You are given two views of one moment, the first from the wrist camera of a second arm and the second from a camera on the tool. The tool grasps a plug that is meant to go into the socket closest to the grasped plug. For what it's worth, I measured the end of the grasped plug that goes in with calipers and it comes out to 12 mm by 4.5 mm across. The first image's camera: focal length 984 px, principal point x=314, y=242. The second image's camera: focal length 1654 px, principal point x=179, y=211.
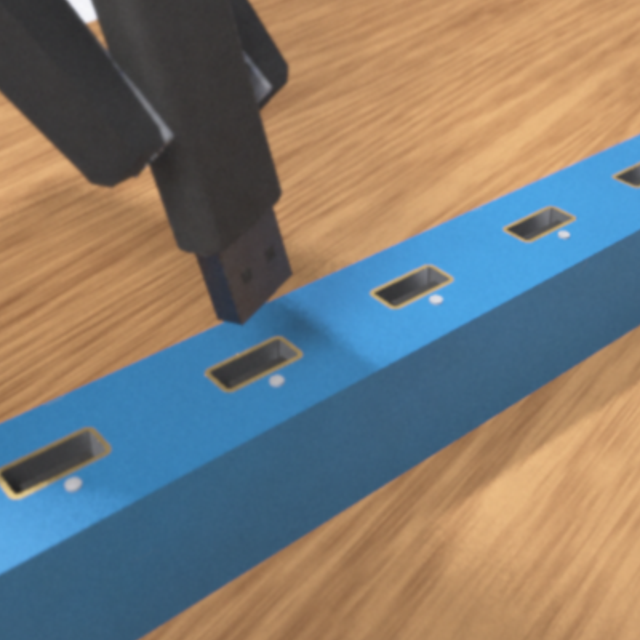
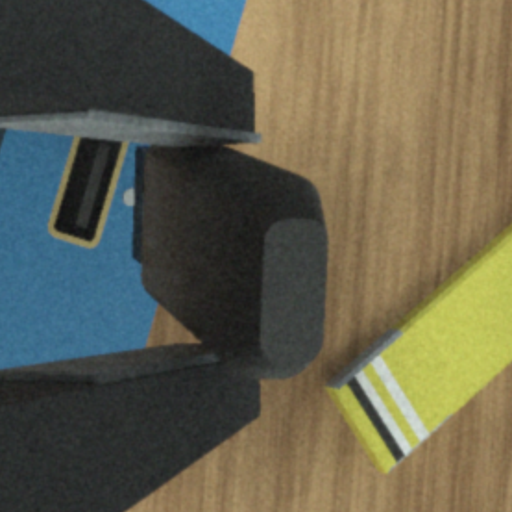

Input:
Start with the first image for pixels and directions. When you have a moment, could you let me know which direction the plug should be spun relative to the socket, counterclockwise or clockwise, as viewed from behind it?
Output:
Clockwise
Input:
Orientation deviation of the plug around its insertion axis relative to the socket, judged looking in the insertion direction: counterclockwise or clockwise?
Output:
counterclockwise
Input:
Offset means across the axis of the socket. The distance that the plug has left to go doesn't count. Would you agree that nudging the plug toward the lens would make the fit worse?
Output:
Yes
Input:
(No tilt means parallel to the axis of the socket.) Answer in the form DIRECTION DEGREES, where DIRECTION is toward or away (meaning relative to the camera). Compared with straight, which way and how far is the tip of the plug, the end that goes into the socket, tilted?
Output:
toward 2
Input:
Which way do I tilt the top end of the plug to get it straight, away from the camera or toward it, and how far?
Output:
Toward the camera, 2 degrees
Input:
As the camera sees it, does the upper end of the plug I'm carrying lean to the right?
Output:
No
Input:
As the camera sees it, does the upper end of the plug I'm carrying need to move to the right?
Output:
Yes
